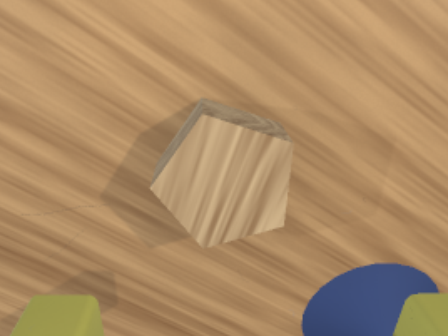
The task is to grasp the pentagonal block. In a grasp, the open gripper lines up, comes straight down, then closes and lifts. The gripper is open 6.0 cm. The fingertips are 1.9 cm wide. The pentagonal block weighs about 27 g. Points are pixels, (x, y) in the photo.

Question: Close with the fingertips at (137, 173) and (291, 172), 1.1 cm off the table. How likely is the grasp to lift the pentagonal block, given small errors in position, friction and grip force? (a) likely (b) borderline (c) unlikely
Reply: a
